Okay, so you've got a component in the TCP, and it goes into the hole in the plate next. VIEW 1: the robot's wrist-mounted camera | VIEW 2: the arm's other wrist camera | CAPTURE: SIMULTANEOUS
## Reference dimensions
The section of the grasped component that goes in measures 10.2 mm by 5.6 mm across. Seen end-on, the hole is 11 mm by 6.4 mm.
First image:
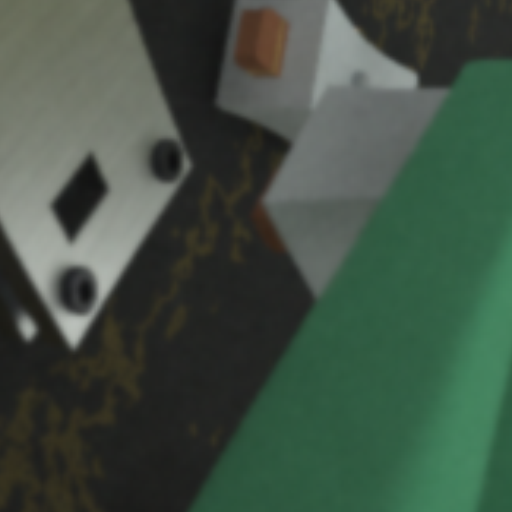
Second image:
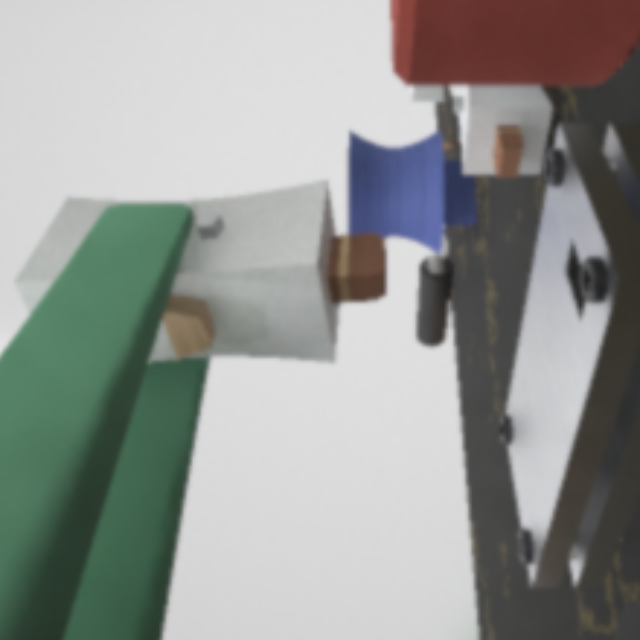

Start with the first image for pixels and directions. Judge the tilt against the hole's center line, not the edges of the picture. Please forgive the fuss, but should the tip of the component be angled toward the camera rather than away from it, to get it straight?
Yes

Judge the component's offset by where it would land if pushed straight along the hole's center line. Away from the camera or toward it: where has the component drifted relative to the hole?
Away from it

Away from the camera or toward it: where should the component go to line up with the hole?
Toward it

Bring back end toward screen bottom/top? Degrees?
Toward screen bottom, 5°

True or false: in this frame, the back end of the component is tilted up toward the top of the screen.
True

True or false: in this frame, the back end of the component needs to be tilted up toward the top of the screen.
False
